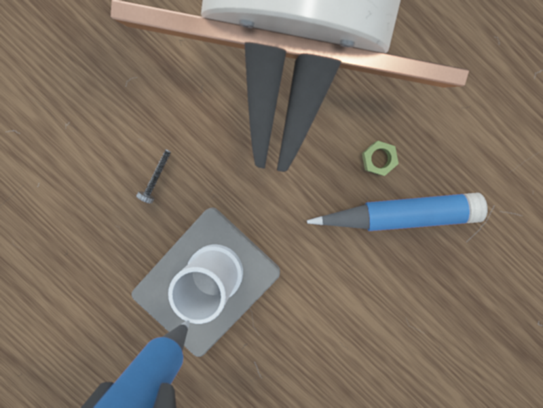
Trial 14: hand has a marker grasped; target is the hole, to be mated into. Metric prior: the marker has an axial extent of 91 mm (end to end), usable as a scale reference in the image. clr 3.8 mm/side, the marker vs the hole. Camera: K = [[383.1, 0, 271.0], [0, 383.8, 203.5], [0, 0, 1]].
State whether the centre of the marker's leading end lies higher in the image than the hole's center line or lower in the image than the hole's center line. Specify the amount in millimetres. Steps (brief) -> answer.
Leading end at [188, 321], hole at [196, 296]
Gap along the axis ≈ 1.0 mm
Pushed straight in, it lands at [188, 320]
Its miss has a component of 25.0 px down in the image
Scale that way ≈ 2.11 px/mm
Offset = 25.0 / 2.11 = 11.8 mm
So: 11.8 mm lower
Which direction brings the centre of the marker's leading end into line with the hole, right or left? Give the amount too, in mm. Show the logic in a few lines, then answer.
Leading end at [188, 321], hole at [196, 296]
Gap along the axis ≈ 1.0 mm
Pushed straight in, it lands at [188, 320]
Its miss has a component of 8.4 px left
Scale that way ≈ 2.14 px/mm
Offset = 8.4 / 2.14 = 3.9 mm
So: 3.9 mm right
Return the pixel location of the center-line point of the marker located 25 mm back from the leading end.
[169, 347]
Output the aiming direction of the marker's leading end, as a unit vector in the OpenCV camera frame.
[0.07, -0.10, 0.99]
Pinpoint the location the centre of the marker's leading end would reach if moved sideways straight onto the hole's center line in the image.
[195, 296]
